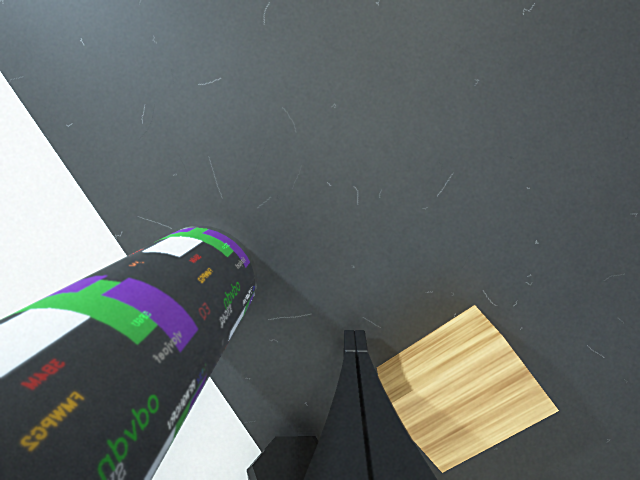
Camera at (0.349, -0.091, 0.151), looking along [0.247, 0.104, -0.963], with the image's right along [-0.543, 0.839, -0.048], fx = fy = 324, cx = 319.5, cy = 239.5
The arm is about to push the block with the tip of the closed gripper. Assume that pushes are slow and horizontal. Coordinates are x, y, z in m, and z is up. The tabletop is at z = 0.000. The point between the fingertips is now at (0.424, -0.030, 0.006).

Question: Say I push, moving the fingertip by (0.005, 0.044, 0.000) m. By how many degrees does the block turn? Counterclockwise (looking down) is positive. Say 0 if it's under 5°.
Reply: 39
